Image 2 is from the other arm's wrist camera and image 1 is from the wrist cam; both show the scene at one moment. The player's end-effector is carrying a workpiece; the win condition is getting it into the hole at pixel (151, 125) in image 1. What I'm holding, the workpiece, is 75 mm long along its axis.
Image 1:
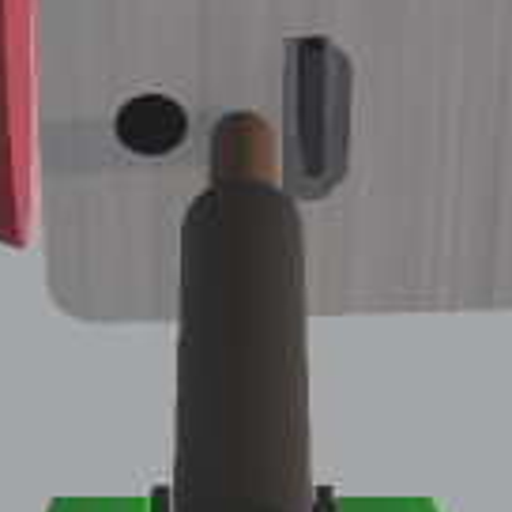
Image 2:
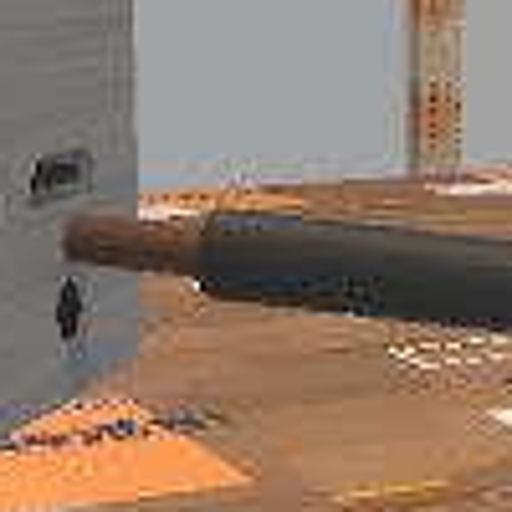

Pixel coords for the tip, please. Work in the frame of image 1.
(242,138)
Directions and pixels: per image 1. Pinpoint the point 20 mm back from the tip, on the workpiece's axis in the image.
(242,273)
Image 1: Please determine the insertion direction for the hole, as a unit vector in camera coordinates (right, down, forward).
[-0.06, -0.49, 0.87]
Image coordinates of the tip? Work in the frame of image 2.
(75,237)
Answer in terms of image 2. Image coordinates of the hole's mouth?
(69,310)
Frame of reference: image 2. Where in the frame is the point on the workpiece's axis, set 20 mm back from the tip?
(271,259)
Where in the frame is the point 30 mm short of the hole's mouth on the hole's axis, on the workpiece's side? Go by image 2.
(379,324)
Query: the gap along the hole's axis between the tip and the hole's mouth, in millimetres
0.4
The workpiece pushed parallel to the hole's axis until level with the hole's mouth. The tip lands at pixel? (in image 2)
(71,237)
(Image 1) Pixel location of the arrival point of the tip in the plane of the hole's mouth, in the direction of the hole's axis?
(242,135)
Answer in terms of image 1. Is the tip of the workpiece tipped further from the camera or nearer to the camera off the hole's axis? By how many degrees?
6° further
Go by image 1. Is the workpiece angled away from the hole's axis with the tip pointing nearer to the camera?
No
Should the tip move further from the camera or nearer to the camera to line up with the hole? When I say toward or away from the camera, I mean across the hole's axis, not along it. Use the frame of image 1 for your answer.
Nearer
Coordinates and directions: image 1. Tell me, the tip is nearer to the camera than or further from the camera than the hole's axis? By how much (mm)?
1.5 mm further
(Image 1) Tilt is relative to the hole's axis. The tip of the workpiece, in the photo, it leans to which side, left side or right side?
right
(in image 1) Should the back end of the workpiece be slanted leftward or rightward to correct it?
It should be slanted rightward.
